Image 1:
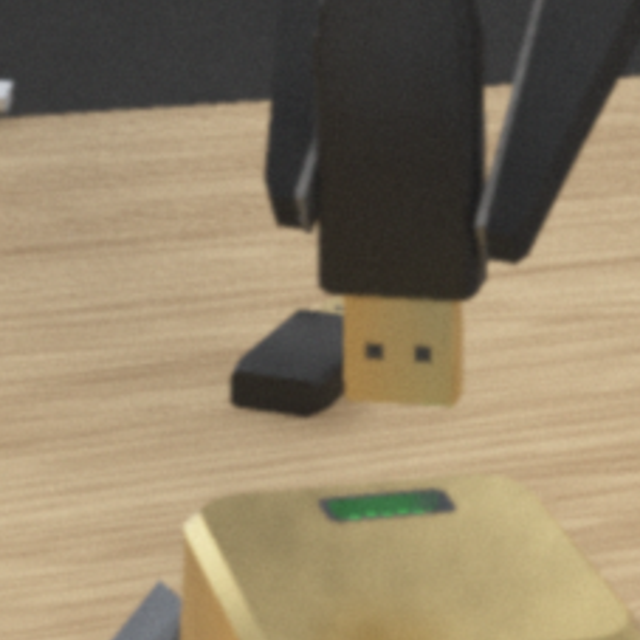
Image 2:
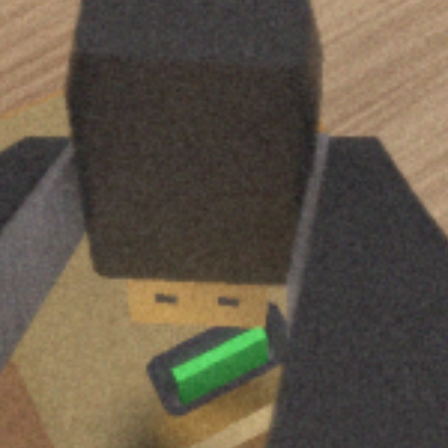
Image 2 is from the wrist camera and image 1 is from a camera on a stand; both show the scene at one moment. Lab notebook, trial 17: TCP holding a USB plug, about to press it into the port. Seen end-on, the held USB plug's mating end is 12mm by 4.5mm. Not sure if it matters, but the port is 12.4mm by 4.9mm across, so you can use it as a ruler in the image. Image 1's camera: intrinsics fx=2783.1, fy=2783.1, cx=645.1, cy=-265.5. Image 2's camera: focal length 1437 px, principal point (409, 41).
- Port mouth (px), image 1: (387, 505)
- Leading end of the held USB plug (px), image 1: (404, 397)
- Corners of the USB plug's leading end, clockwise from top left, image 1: (355, 386), (464, 392), (454, 408), (344, 401)
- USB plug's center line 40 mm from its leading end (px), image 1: (399, 29)
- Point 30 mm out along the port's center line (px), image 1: (401, 233)
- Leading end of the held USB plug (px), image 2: (200, 303)
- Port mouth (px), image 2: (223, 357)
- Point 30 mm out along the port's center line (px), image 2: (202, 224)
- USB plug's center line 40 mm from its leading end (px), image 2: (196, 62)
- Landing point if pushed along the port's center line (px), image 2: (209, 352)
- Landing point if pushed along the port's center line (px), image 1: (398, 508)
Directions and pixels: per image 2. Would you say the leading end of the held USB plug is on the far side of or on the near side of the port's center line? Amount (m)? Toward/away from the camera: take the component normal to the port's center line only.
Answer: Far side, 0.0009 m
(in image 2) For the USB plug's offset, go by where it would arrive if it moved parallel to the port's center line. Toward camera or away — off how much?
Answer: 0.9 mm away from the camera.
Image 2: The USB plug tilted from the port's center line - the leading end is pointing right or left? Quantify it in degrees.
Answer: Left, 4 degrees
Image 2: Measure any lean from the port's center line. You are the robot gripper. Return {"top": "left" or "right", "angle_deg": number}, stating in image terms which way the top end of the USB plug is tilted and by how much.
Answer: {"top": "right", "angle_deg": 4}
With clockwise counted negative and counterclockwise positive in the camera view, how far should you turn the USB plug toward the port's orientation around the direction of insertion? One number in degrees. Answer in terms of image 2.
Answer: +30°
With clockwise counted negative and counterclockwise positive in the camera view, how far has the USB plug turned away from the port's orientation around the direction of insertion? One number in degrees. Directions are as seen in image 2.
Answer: -30°
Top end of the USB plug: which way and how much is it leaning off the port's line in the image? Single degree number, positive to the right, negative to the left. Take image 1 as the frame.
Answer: -4°
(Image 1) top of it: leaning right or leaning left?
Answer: left
